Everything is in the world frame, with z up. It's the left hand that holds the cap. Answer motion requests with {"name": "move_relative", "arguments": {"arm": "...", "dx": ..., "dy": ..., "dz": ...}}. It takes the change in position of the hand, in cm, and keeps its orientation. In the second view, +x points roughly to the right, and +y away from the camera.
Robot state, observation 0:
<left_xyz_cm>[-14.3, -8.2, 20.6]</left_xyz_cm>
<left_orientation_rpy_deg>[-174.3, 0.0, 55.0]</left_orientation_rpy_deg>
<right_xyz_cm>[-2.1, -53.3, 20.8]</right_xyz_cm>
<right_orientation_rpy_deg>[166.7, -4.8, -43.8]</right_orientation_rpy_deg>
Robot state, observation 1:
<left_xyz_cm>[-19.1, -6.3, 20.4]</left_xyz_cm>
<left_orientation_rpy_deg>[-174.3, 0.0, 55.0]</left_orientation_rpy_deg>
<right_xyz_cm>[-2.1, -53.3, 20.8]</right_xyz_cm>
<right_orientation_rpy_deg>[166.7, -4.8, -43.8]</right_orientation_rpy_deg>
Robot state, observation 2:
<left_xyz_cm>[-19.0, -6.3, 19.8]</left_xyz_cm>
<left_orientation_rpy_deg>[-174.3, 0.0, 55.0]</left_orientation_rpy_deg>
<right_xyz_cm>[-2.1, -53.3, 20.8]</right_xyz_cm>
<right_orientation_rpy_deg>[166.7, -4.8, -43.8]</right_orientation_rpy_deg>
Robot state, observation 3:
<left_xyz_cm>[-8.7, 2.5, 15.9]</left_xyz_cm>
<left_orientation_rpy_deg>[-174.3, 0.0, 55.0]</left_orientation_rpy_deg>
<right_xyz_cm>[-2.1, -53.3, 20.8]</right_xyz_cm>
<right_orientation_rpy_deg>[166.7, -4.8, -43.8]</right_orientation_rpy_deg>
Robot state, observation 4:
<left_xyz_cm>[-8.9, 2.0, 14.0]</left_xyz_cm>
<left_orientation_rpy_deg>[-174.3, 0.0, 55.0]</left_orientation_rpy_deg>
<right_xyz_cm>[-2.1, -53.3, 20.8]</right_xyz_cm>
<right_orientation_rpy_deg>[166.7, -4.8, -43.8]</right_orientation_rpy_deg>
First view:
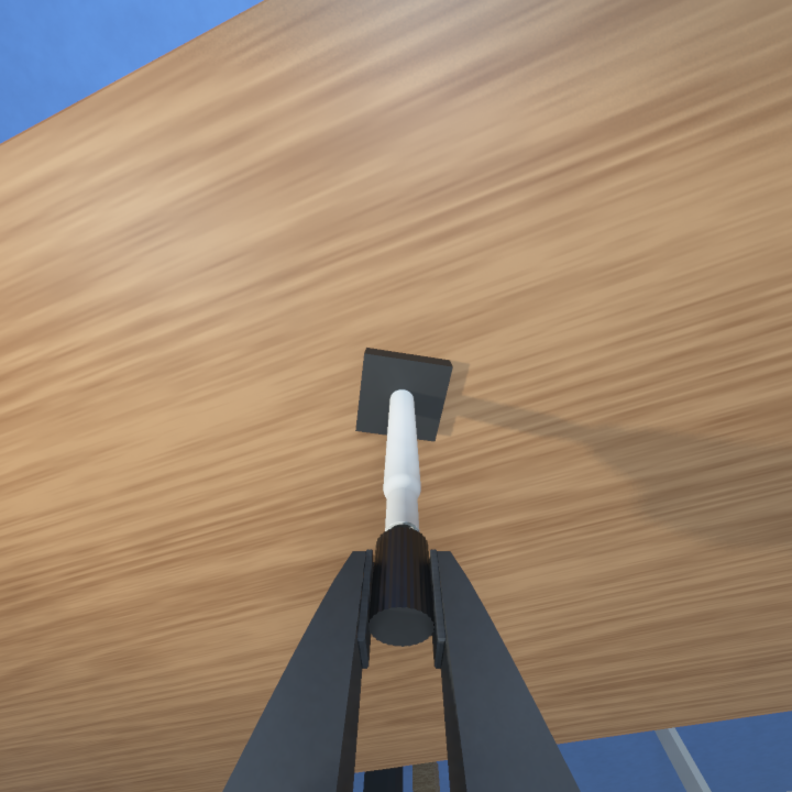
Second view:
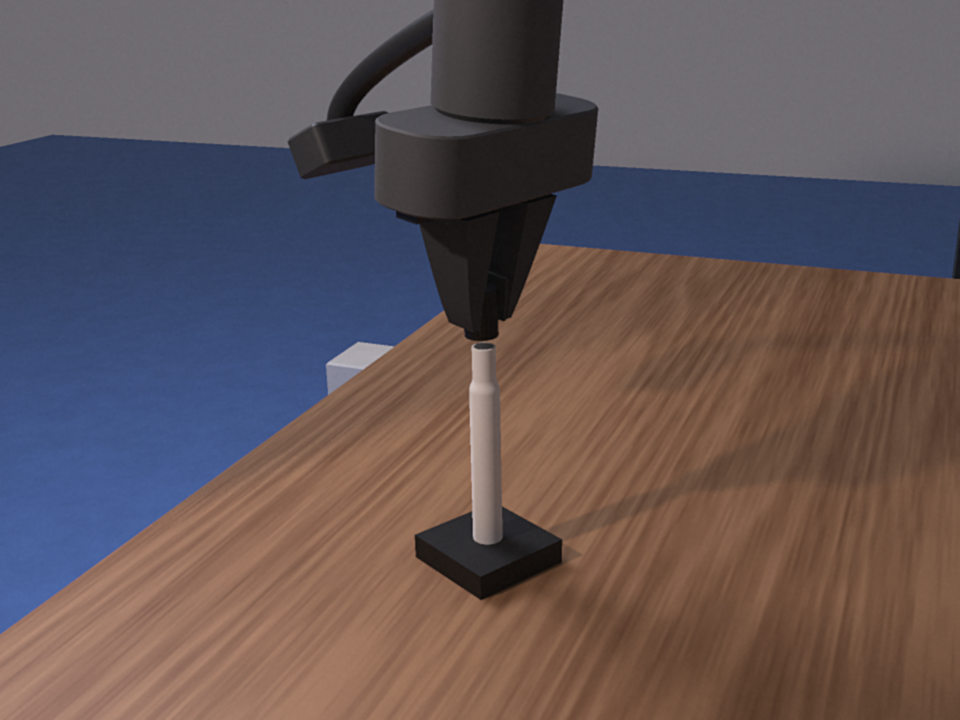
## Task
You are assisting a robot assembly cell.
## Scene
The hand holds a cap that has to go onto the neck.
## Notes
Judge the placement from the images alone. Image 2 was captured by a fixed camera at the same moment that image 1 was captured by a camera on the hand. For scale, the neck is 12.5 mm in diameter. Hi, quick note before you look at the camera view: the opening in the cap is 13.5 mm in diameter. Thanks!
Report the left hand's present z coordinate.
14.0 cm

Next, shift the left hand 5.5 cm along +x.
{"name": "move_relative", "arguments": {"arm": "left", "dx": 5.5, "dy": 0.0, "dz": 0.0}}
